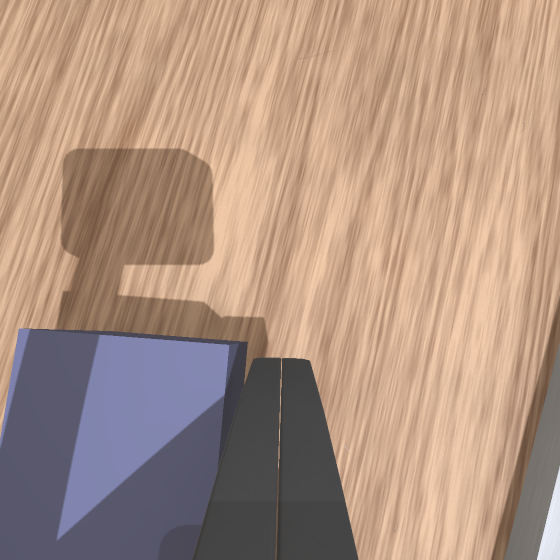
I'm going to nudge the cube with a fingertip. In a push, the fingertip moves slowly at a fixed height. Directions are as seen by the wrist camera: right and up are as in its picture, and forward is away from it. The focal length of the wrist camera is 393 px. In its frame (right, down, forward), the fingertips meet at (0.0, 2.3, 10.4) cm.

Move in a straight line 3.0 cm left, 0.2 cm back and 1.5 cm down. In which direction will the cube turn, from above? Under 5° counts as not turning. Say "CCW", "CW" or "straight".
straight
